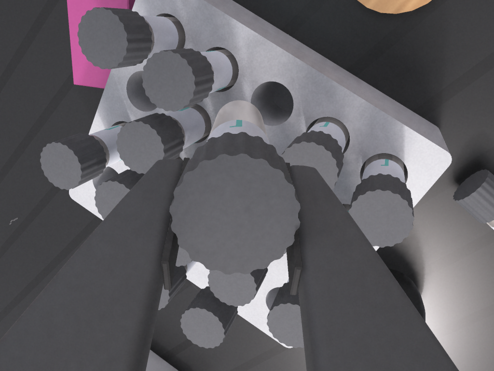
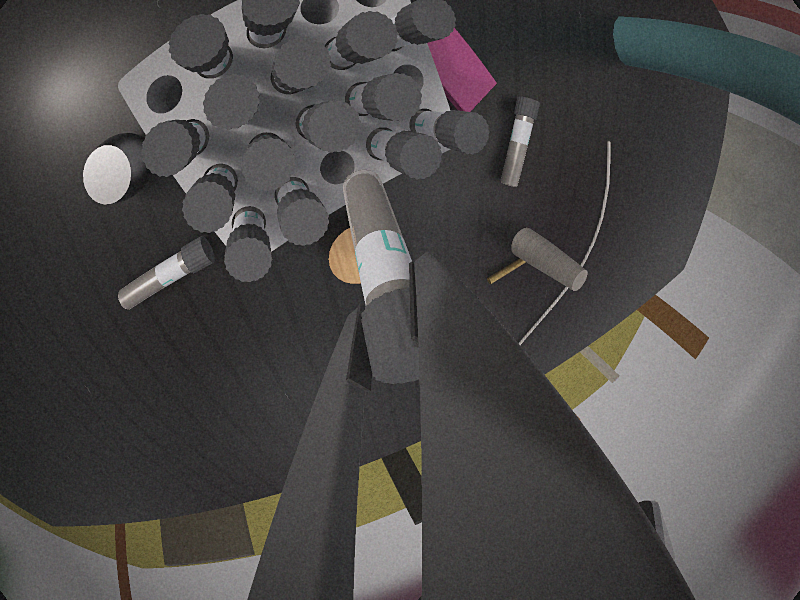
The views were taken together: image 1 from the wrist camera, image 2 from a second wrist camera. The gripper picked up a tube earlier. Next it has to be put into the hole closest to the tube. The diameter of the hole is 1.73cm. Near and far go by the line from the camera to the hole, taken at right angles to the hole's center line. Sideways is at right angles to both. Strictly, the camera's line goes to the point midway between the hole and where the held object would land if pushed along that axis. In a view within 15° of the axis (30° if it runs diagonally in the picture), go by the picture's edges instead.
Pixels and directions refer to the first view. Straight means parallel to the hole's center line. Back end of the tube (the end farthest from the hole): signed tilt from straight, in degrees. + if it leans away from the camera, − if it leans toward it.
-17°

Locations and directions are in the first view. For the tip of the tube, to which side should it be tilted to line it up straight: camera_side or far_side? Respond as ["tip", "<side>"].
["tip", "camera_side"]
